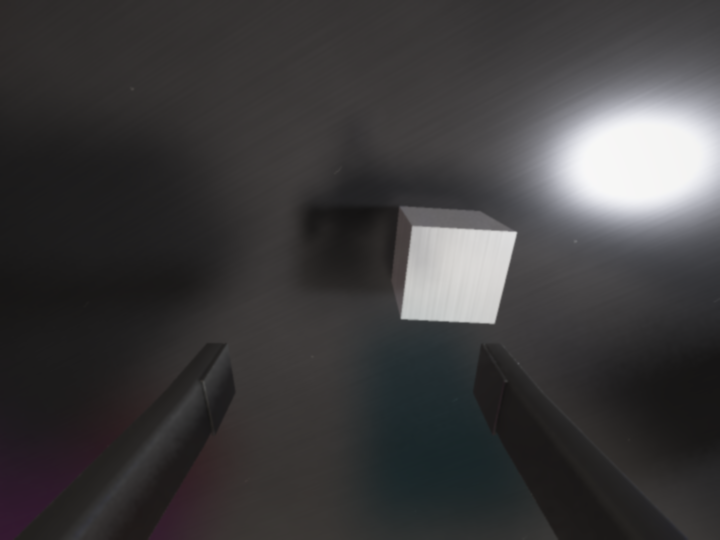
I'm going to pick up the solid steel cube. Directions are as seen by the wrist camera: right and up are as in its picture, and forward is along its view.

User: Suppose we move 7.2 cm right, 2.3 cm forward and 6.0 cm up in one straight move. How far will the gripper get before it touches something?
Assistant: All the way

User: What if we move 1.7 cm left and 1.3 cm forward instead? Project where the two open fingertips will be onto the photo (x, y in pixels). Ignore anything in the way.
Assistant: [200, 358] and [419, 358]

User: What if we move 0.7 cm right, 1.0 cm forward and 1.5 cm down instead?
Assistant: [262, 401] and [485, 401]

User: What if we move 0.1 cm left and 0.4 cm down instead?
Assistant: [228, 380] and [473, 380]

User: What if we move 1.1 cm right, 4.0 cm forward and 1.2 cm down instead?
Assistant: [291, 368] and [470, 368]

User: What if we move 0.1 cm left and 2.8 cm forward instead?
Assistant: [255, 348] and [450, 348]

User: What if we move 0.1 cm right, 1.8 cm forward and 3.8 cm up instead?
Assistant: [252, 256] and [461, 257]

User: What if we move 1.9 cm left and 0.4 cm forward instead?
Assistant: [181, 365] and [418, 365]
